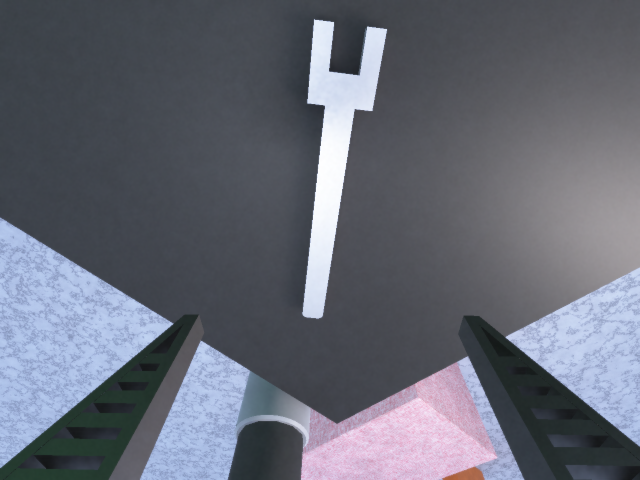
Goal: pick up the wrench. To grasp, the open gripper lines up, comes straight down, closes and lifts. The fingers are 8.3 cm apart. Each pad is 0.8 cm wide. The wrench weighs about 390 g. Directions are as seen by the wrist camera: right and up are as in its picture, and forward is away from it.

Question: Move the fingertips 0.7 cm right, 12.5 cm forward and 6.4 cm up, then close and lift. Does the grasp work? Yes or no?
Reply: Yes

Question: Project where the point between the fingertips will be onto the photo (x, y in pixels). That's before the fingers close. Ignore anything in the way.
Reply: (333, 190)

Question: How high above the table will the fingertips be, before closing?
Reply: 0.4 cm
